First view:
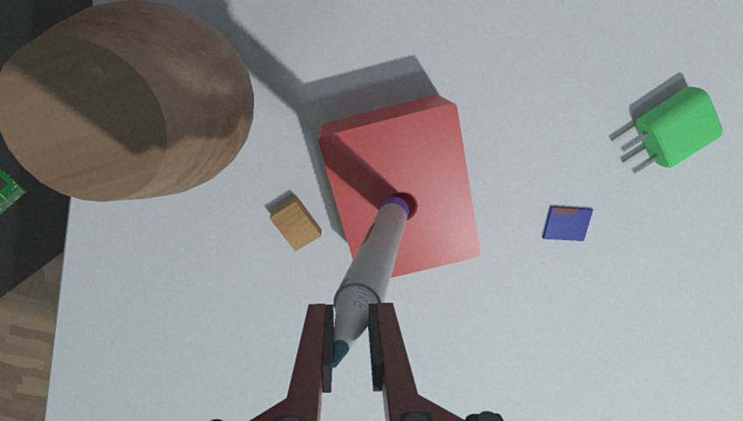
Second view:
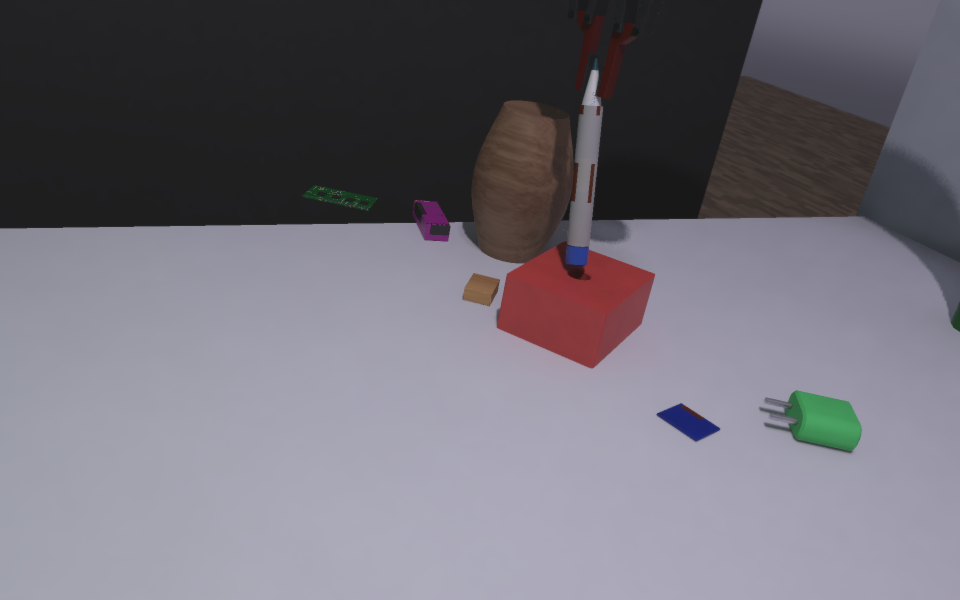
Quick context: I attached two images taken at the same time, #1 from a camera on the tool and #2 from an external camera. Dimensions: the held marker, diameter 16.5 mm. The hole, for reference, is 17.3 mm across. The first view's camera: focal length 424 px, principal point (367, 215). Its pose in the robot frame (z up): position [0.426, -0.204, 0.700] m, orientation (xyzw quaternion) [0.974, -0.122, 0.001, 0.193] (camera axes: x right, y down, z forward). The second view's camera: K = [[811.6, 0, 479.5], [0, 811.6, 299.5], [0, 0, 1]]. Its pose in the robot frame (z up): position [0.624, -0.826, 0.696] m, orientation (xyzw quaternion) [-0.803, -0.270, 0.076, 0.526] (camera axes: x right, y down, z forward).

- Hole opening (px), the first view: (401, 206)
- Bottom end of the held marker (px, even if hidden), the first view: (394, 210)
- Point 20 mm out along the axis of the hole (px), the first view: (406, 219)
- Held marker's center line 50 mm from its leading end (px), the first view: (383, 239)
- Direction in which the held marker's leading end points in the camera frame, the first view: [0.17, -0.29, 0.94]
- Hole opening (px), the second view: (579, 274)
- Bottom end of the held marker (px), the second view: (576, 264)
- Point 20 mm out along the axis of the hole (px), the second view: (585, 249)
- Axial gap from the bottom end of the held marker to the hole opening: 6.2 mm
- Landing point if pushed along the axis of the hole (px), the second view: (574, 271)
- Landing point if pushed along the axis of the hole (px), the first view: (393, 206)

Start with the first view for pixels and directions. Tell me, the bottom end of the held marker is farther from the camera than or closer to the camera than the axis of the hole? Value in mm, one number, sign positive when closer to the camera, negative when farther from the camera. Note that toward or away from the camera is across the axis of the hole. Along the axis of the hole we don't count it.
1.7

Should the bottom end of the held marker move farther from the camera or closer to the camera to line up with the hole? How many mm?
Farther, 1.7 mm

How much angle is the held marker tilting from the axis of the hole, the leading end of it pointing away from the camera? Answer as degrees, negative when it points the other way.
8.8

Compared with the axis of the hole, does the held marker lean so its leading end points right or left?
Right
